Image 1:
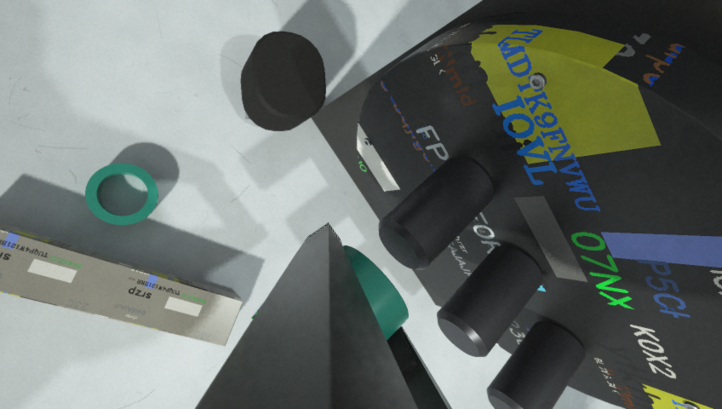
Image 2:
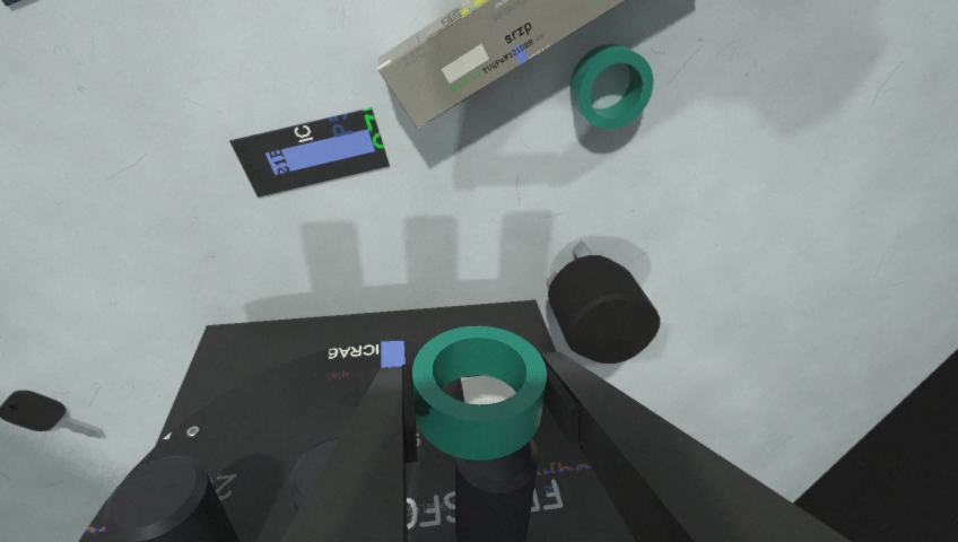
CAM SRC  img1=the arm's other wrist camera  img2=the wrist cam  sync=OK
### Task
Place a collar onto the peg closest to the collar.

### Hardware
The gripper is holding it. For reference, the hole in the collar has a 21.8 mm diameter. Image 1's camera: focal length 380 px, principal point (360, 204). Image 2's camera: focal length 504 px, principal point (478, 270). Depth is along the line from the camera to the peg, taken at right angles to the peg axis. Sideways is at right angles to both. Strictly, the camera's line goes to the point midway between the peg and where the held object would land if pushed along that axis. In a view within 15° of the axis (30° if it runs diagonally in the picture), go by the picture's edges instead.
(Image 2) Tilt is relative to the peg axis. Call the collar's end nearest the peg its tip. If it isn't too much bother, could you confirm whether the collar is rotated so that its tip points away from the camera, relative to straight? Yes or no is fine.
No
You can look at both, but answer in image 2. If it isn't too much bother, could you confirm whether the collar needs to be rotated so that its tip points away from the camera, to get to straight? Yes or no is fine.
Yes
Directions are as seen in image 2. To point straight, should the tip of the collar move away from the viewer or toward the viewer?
away
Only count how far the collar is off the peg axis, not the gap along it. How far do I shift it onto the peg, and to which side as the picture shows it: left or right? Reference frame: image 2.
5.4 mm to the right
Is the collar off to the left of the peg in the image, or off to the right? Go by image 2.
It's off to the left.
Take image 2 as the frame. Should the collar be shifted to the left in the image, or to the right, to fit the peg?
It should be shifted to the right.
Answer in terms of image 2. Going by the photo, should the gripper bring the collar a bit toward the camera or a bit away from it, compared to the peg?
A bit toward the camera, 3.2 mm.
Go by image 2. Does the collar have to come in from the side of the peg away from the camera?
Yes
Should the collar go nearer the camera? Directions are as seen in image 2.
Yes
